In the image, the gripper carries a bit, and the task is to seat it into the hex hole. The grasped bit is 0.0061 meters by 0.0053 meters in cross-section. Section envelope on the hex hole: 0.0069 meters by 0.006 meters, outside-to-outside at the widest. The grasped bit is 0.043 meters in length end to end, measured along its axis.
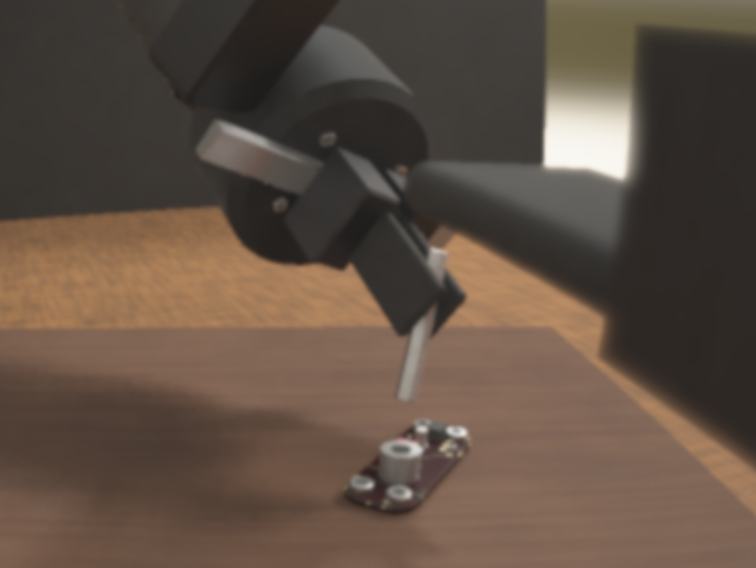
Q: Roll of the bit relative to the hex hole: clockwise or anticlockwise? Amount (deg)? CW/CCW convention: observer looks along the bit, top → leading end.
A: Can't tell exactly from this view: probably between 52° clockwise and 7° clockwise. A closer look or another angle would help.
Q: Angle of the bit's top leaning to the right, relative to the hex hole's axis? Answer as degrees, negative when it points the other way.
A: +10
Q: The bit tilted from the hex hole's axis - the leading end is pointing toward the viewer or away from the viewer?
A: Toward
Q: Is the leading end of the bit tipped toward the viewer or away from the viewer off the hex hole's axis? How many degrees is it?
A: Toward, 19°
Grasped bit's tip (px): (404, 401)
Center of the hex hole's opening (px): (401, 449)
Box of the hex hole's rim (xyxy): [390, 444, 412, 453]
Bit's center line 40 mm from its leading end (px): (435, 261)
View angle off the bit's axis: 88°
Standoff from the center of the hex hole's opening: 14.7 mm
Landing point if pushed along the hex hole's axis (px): (400, 448)
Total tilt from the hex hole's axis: 21°
